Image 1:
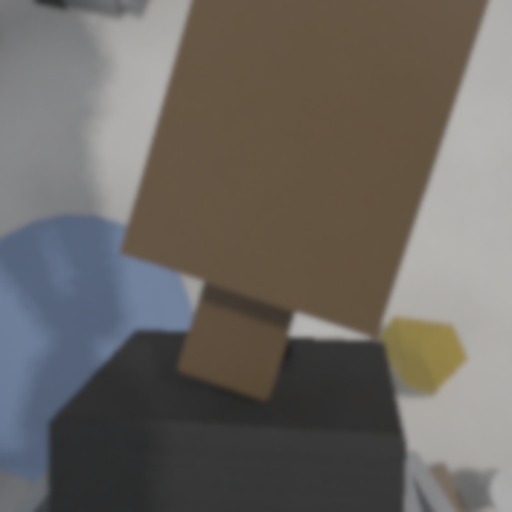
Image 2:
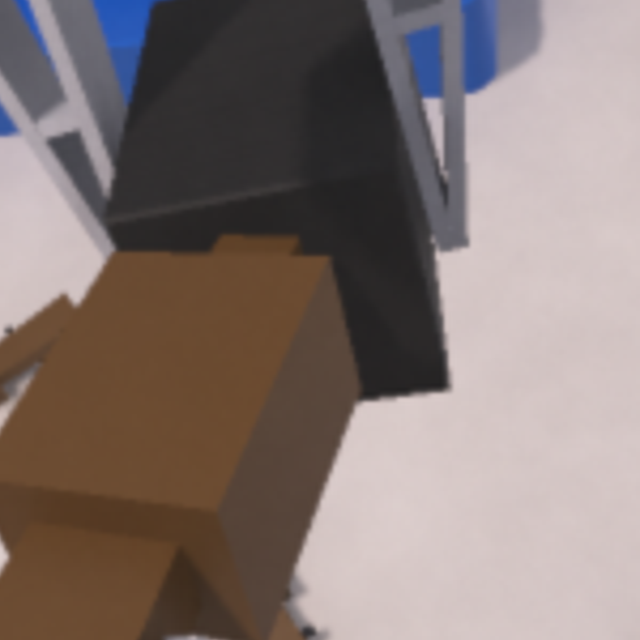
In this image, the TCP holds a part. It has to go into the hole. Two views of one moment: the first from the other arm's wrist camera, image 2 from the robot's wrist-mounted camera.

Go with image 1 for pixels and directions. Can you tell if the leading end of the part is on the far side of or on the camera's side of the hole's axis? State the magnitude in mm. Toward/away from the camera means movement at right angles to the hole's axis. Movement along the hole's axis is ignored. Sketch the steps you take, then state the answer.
Image 1: tip at [227, 375], hole at [250, 349]
Image 2: tip at [266, 257], hole at [300, 364]
Let g be the gap along the axis, d the offset away from image 1's camera, and s the offset to the right in image 1
s ≈ -2.1 mm
In image 1 it looks -2.2 mm out along the axis: 0.96 g + 0.27 d = -2.2
In image 2 it looks -10.1 mm out along the axis: 0.68 g + 0.69 d + 0.25 s = -10.1
Solving: g = 2.2 mm, d = -16.1 mm
So: Camera's side, 16.1 mm

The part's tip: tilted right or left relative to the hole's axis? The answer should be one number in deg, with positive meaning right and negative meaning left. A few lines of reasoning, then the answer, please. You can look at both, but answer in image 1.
Tip at [227, 375]
30 mm back along its center line: [332, 34]
If it were straight, that would be at [234, 19]
The difference has a component of 97.5 px right
At about 12.2 px/mm, that's 97.5 / 12.2 = 8.0 mm
Its rear end leans asin(8.0 / 30) = 15° that way, so its tip points left
So: -15

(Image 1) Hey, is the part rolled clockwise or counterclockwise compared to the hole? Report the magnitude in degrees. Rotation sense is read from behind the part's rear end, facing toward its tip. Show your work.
Across its tip, its midline runs from [183, 360] to [271, 390]
Matched to the hole, that would run from [183, 361] to [271, 390]
So it's rolled about 1° clockwise
So: Clockwise, 1°

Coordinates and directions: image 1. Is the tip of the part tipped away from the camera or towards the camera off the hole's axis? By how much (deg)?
Away, 3°

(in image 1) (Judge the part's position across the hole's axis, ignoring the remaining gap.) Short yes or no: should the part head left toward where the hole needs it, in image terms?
No

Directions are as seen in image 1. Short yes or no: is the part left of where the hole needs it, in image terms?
Yes
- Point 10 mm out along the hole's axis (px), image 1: [252, 255]
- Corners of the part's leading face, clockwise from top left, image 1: [189, 351], [274, 380], [267, 402], [176, 370]
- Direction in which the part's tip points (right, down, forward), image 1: [-0.29, 0.95, 0.14]
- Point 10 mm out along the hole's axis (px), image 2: [299, 433]
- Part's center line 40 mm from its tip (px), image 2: [102, 588]
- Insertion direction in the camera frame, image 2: [0.17, -0.61, 0.77]
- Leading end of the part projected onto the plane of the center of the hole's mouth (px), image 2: [266, 244]
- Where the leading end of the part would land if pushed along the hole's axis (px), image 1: [226, 400]

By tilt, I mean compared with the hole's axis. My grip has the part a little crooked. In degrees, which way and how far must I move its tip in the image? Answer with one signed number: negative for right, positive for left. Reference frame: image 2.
16°
